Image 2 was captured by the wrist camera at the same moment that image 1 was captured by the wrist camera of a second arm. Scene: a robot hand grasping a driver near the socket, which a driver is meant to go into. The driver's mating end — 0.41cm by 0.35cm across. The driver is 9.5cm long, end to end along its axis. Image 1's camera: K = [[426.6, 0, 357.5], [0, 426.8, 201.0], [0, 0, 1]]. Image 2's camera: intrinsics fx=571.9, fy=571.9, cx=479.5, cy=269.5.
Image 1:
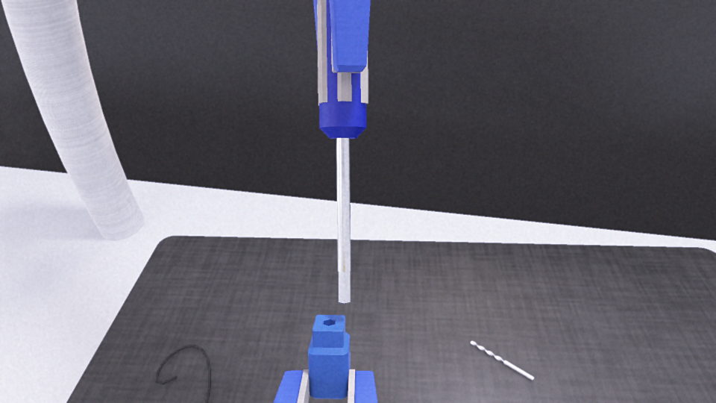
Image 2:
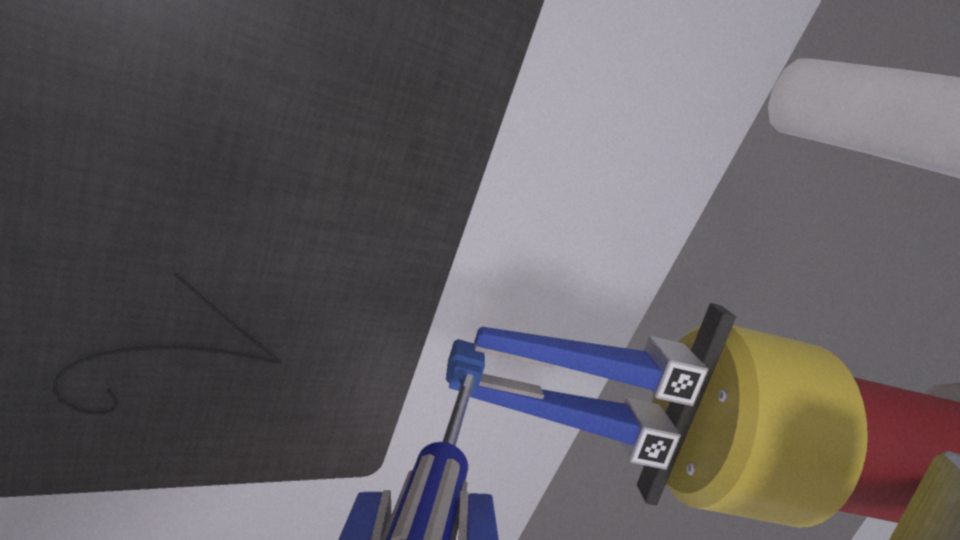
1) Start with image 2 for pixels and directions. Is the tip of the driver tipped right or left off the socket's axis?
right
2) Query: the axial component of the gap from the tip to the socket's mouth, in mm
7.1 mm
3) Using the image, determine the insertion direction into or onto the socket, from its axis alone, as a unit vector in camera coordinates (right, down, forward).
[0.00, -0.28, 0.96]
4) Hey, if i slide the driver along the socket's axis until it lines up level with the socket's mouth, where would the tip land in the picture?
(469, 369)
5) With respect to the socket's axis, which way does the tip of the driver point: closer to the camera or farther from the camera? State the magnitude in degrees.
farther, 1°
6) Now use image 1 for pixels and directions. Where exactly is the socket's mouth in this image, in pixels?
(329, 322)
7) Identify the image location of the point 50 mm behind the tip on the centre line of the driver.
(343, 140)
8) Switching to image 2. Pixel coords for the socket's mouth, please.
(464, 381)
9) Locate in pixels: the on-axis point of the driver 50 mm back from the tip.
(444, 457)
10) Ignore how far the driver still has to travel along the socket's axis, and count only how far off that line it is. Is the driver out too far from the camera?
No
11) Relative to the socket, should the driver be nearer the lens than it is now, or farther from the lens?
Farther
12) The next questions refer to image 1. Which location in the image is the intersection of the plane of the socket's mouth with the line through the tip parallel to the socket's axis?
(344, 322)
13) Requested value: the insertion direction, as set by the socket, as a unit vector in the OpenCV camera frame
[0.00, 0.98, 0.21]
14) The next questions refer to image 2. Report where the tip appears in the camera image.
(469, 378)
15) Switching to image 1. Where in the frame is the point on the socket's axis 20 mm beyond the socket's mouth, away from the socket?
(328, 262)
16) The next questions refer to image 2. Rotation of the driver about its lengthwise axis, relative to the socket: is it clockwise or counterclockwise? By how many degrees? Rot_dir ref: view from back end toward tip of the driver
counterclockwise, 1°
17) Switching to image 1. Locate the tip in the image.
(344, 301)
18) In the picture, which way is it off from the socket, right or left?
right
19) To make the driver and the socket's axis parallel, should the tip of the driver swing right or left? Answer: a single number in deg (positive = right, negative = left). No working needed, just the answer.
0
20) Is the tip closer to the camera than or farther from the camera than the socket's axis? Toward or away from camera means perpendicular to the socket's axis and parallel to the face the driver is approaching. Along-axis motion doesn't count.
closer
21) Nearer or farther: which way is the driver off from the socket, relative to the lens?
Nearer
